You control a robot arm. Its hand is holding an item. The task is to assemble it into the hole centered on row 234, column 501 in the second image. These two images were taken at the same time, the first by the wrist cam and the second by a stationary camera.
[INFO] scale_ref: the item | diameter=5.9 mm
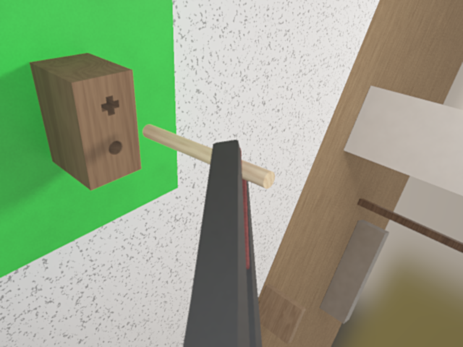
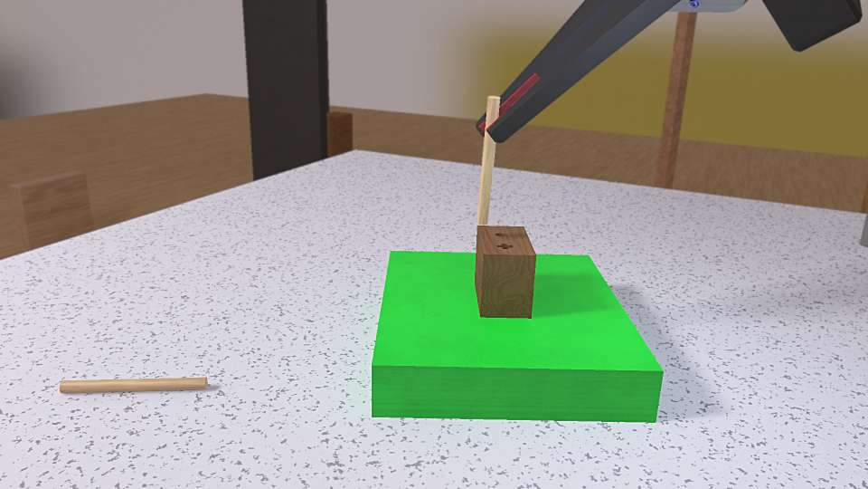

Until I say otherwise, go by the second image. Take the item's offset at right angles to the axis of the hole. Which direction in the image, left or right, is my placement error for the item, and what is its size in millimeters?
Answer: Left, 10.4 mm
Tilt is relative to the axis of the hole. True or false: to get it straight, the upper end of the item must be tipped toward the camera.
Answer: False
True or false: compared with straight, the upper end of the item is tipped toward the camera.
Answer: True
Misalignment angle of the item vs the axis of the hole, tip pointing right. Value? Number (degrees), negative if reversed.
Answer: -2
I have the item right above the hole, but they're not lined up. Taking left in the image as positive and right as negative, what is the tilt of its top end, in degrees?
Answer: -2°
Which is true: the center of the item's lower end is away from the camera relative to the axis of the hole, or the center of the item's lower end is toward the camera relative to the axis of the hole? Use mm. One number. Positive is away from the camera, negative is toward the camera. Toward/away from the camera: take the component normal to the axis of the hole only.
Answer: -8.8
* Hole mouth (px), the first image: (115, 148)
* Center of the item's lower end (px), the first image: (148, 131)
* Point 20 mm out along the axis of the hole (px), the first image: (144, 165)
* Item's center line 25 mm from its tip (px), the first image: (186, 146)
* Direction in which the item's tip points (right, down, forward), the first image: [-0.72, -0.31, 0.62]
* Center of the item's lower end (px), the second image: (482, 222)
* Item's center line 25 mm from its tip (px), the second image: (486, 177)
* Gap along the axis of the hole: 8.7 mm
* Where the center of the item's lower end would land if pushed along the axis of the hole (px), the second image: (481, 238)
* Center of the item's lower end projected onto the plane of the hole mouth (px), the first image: (136, 124)
